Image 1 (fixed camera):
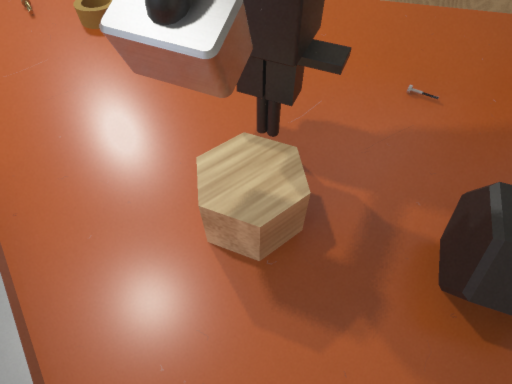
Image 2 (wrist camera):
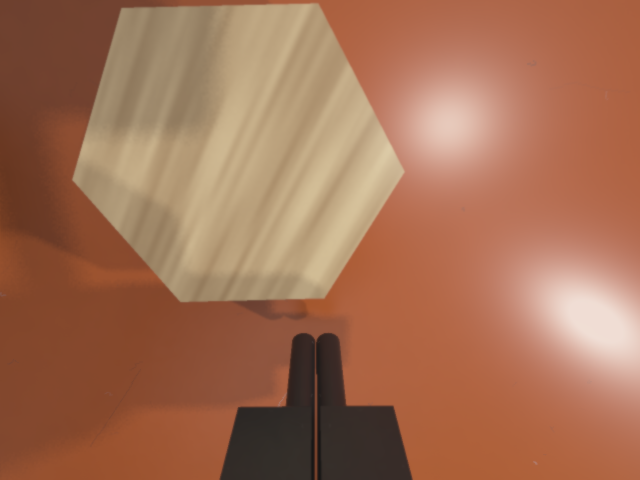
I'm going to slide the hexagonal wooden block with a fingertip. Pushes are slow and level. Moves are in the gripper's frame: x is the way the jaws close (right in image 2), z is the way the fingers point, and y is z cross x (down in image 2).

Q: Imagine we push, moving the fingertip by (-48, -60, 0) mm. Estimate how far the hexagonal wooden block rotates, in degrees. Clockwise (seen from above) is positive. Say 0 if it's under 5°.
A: 37

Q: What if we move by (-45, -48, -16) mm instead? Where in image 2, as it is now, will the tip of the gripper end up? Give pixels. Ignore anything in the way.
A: (147, 234)

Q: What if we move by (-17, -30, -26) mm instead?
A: (249, 311)

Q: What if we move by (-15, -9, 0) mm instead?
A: (275, 321)
